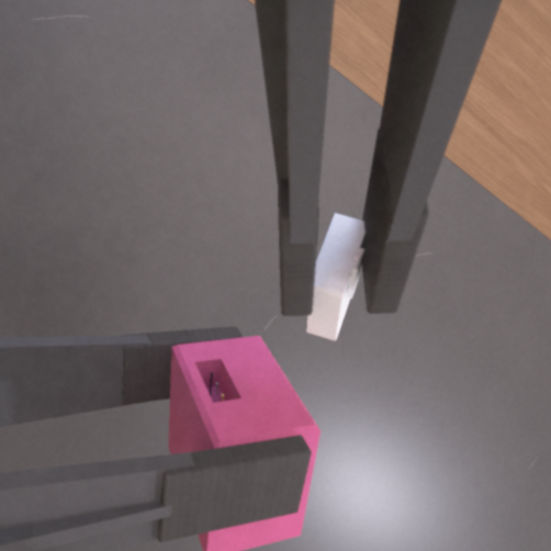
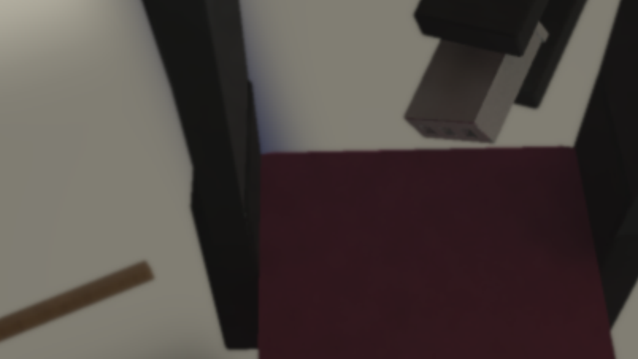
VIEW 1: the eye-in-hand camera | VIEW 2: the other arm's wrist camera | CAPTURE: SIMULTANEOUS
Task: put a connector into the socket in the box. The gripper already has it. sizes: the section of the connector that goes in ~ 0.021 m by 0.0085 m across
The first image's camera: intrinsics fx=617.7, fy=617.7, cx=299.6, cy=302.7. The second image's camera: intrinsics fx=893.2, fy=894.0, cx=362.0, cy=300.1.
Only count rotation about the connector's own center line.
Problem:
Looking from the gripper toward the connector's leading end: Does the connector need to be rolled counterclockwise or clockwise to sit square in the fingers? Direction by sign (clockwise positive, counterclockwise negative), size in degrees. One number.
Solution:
-21
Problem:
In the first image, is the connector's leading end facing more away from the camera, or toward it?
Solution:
away
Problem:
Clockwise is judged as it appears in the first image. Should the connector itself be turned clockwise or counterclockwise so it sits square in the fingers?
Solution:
counterclockwise
